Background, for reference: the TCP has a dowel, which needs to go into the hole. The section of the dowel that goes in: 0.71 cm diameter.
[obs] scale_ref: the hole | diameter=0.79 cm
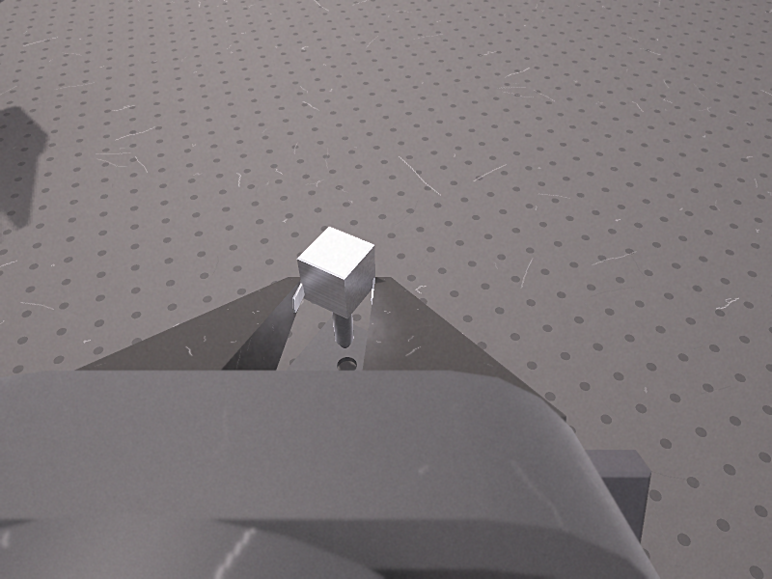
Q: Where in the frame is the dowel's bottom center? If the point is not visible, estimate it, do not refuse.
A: (345, 344)

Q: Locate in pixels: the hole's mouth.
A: (346, 365)

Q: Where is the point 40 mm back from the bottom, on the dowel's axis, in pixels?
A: (338, 270)

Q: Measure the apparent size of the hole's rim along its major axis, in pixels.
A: 20 px

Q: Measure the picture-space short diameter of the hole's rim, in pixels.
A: 17 px

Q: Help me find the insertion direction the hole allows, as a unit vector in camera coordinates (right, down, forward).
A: [0.00, 0.68, 0.74]

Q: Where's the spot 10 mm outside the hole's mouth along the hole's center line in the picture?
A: (345, 350)

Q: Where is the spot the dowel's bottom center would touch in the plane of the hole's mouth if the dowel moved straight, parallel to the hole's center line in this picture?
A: (346, 363)

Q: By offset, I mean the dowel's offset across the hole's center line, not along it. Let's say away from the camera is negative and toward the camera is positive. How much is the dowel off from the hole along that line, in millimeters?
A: -0.8 mm

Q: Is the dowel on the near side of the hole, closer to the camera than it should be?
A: No
